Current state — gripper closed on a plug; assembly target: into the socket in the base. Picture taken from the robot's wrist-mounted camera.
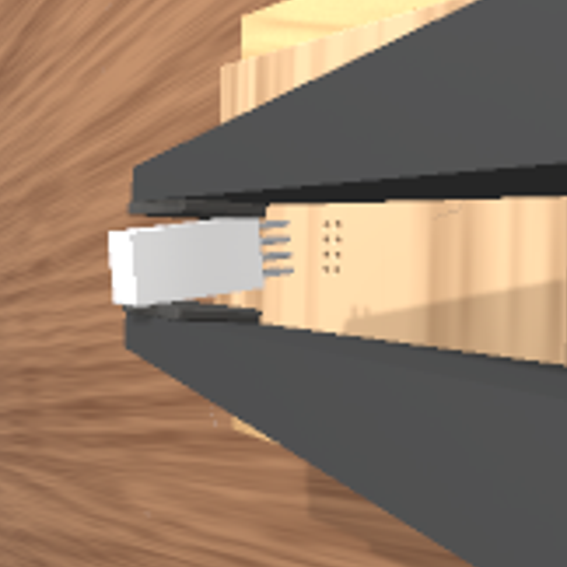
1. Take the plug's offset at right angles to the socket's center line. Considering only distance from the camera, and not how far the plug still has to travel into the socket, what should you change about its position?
Move it farther from the camera
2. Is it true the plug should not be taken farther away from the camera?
No
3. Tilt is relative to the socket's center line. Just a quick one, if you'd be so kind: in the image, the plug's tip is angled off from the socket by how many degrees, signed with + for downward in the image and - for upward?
-8°
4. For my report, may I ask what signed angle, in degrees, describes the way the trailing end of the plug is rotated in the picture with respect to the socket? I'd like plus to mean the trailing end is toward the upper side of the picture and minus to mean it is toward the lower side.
-8°
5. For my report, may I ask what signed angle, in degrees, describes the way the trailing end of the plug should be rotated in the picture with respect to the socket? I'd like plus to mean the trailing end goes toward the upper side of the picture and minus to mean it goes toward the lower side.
+8°
